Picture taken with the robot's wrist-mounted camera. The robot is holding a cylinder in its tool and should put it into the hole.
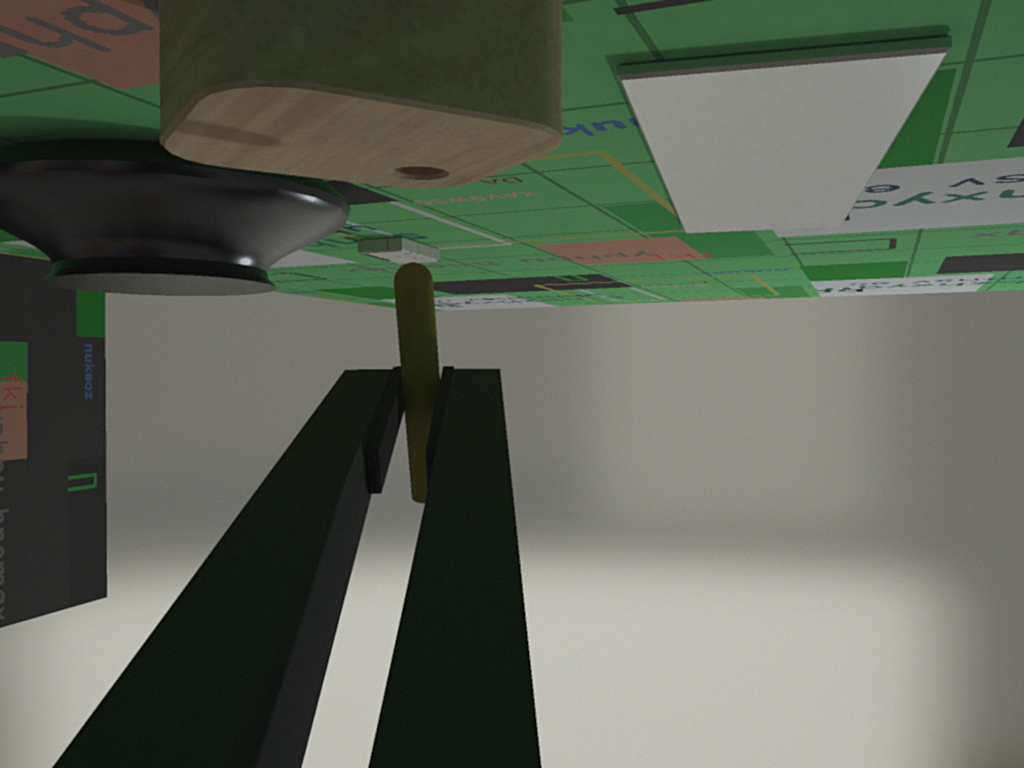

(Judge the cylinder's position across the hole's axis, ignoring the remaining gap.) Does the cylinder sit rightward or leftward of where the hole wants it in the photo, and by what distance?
Leftward, 1 mm
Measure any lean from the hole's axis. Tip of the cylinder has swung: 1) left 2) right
1
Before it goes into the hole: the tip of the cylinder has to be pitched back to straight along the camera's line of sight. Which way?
Away from the lens
